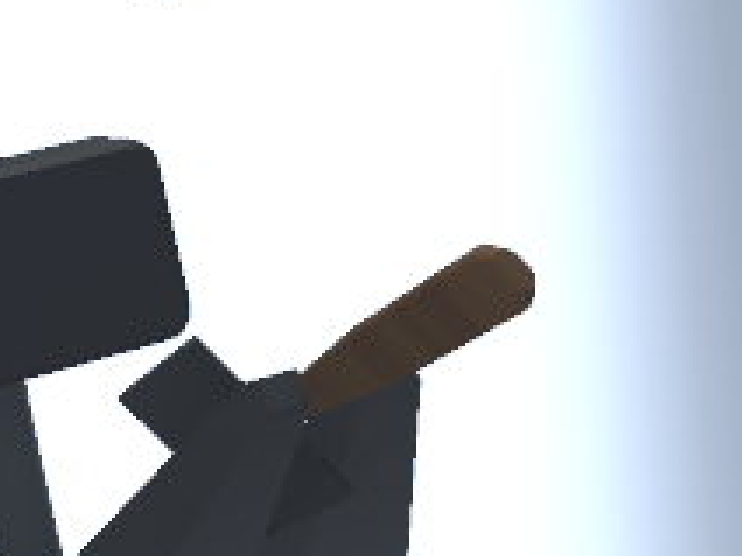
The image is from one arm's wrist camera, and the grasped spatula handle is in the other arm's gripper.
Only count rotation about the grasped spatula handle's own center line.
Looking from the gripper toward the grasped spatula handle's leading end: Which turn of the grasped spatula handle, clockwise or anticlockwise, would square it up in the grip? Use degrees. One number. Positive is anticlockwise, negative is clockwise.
30

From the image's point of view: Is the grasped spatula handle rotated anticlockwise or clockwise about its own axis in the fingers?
Anticlockwise

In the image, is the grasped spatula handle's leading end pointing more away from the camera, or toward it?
Toward

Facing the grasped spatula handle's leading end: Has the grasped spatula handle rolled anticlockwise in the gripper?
Yes

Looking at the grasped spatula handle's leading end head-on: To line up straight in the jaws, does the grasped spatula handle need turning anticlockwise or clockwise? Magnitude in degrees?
30 degrees clockwise
